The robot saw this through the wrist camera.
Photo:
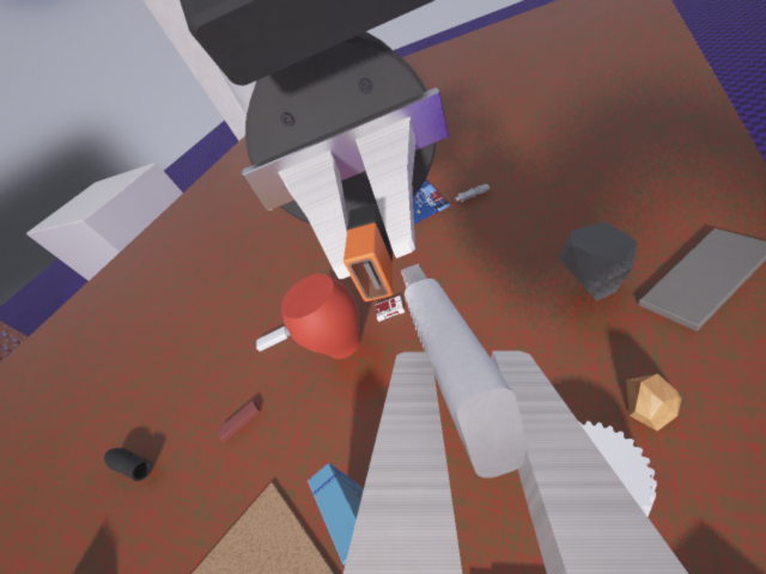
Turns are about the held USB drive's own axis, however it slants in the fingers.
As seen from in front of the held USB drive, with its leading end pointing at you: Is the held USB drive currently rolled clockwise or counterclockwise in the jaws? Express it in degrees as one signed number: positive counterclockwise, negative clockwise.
-18
